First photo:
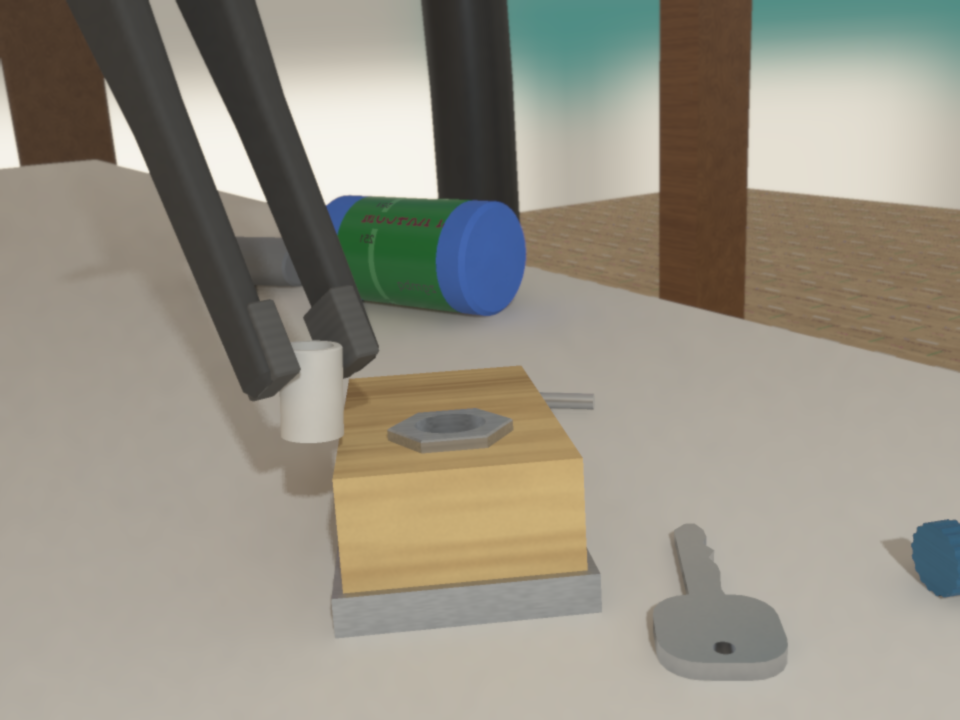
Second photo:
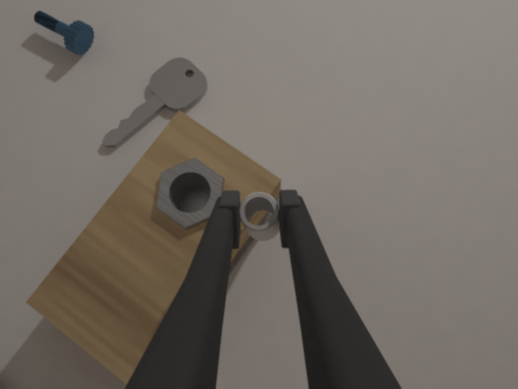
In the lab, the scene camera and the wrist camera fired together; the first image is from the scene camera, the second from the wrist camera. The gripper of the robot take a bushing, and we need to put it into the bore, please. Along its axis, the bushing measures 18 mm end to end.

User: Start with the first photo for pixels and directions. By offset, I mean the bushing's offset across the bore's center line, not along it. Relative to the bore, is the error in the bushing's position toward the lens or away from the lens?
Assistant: Toward the lens
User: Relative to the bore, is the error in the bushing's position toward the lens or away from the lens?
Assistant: Toward the lens
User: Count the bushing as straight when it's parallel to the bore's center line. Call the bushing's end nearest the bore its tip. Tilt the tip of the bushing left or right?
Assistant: Right
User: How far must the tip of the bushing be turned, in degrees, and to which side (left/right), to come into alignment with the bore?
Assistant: 4 degrees, right
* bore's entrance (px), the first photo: (450, 423)
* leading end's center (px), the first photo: (312, 434)
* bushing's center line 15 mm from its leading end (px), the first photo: (310, 362)
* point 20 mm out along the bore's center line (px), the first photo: (443, 330)
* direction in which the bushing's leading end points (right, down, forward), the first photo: [-0.01, 0.98, 0.19]
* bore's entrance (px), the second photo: (189, 192)
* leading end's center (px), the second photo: (263, 223)
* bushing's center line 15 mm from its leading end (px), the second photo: (259, 213)
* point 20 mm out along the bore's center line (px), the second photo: (179, 177)
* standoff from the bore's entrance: 1.6 mm
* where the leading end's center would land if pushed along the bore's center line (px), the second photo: (263, 223)
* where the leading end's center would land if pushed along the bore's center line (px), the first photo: (313, 442)
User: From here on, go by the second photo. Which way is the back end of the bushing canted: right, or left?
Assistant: It's canted left.
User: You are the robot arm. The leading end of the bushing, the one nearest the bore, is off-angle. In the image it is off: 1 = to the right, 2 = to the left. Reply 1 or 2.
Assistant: 1
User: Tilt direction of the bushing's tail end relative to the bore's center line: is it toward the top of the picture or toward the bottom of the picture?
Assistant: up
